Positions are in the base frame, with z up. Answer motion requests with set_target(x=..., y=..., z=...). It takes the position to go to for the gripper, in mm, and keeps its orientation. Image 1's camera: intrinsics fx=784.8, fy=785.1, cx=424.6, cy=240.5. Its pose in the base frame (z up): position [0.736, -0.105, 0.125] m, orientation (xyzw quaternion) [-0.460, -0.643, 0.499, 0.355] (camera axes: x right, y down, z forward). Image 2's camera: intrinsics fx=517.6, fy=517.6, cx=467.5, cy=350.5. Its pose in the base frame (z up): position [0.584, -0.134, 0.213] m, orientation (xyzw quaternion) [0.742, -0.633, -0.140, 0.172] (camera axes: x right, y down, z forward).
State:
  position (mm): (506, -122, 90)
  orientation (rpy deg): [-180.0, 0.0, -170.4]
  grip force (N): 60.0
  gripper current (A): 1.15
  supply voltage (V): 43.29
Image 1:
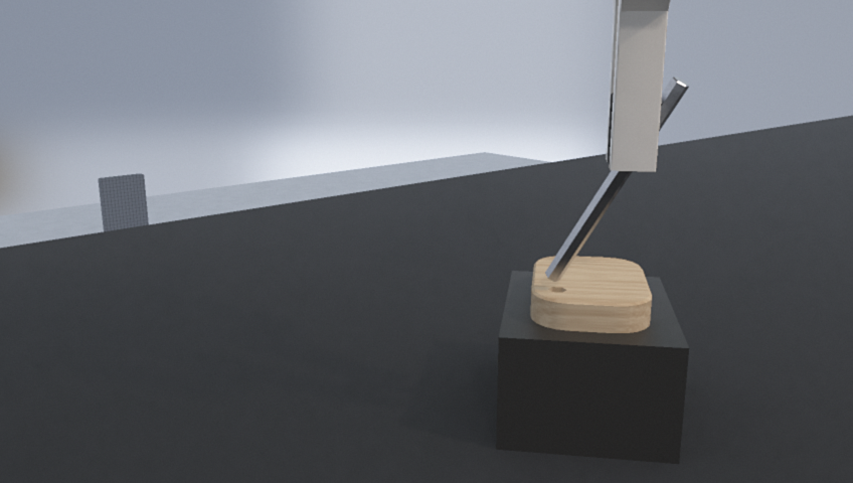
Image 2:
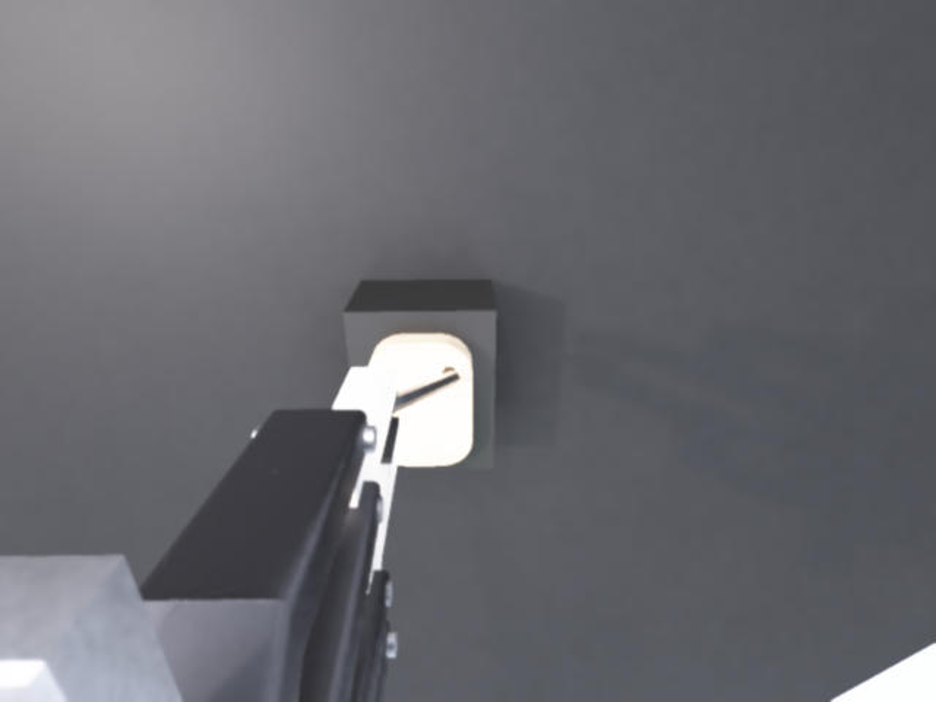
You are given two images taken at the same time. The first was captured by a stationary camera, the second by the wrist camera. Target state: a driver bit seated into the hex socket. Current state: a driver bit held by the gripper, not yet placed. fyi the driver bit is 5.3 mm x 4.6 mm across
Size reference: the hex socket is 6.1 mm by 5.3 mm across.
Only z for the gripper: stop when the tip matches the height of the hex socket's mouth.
set_target(x=506, y=-122, z=86)
